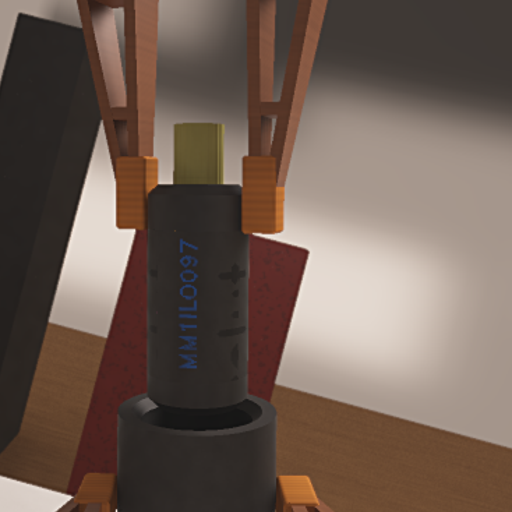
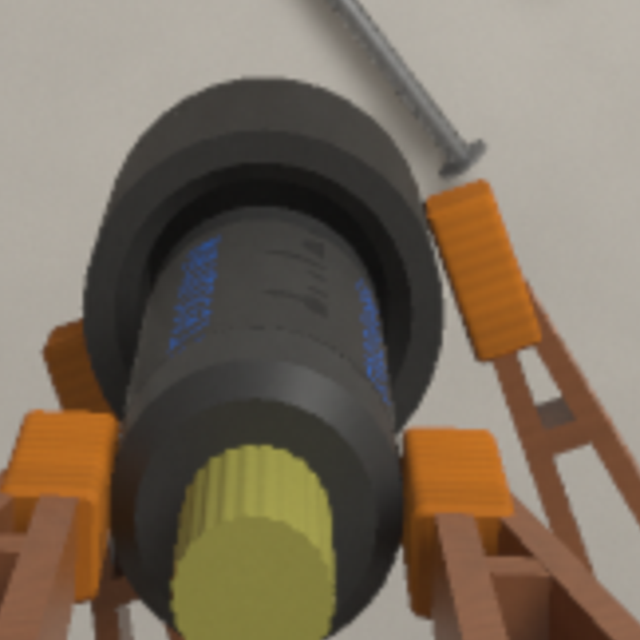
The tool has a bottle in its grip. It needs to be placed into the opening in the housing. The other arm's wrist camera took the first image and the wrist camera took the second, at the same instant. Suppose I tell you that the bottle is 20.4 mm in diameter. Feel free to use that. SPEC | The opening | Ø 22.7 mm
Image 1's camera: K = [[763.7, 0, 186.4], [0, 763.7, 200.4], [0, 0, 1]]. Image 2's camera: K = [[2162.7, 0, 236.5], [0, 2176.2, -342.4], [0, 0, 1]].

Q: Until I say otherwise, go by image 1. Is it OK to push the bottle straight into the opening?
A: Yes. It's lined up and straight, so slide it straight in.
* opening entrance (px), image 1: [197, 409]
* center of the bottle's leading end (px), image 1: [197, 403]
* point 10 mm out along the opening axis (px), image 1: [197, 360]
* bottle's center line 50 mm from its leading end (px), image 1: [198, 157]
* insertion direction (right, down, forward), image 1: [-0.01, 1.00, 0.03]
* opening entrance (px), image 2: [263, 312]
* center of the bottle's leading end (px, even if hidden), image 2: [262, 316]
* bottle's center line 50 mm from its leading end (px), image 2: [254, 553]
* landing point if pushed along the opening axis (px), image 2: [263, 312]
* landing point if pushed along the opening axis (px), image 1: [197, 409]
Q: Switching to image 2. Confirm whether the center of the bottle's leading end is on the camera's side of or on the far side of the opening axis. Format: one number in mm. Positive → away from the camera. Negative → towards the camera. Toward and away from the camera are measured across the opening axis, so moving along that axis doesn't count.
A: 0.0
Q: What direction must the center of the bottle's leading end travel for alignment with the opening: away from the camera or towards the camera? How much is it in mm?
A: 0.0 mm
